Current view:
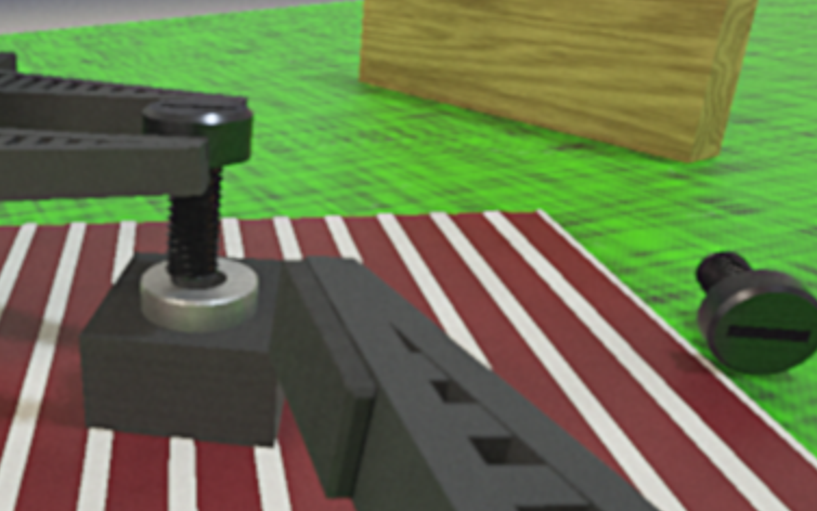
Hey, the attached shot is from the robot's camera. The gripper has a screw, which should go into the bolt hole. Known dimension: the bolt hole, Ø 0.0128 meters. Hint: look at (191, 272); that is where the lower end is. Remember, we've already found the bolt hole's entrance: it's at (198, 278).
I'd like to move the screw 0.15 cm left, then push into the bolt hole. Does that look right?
Not yet. That move goes the wrong way. Tilt the screw's back end 3° left and 4° towards the camera, pivoting on its lower end. Shift the screw 0.15 cm right. Then push it straight in.
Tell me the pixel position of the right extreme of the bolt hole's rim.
(228, 277)
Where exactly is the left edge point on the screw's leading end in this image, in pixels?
(165, 271)
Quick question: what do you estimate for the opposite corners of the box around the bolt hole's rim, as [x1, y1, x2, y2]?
[169, 266, 228, 290]
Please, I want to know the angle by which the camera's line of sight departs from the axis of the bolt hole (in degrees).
66
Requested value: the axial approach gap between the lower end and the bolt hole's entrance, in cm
0.15
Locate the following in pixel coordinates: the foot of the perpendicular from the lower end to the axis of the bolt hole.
(198, 271)
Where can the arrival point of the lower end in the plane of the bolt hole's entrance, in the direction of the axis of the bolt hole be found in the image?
(191, 279)
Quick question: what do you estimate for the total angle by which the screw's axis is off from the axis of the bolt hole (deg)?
5
